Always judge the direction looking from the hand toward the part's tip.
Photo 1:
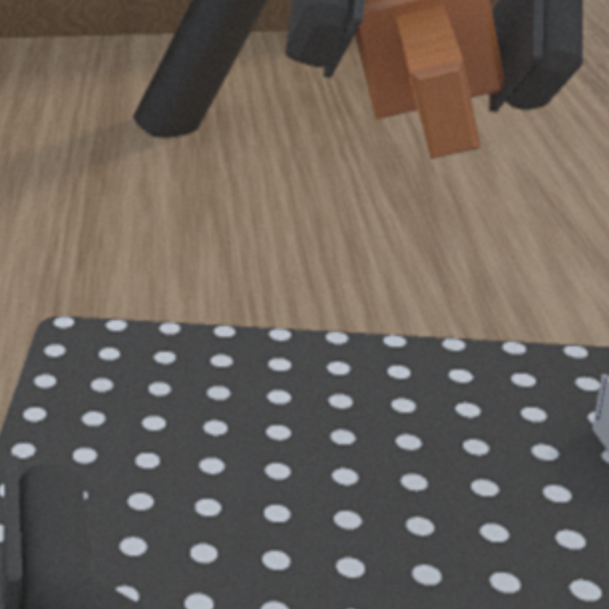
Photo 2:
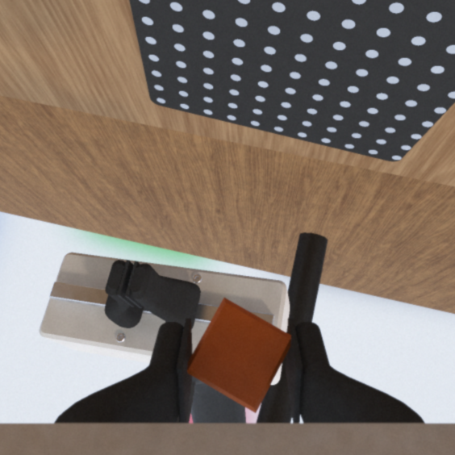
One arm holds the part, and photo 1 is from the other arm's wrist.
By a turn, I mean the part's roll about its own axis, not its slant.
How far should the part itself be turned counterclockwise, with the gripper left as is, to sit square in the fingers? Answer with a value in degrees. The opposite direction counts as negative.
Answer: 29
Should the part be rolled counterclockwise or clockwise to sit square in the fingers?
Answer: Counterclockwise
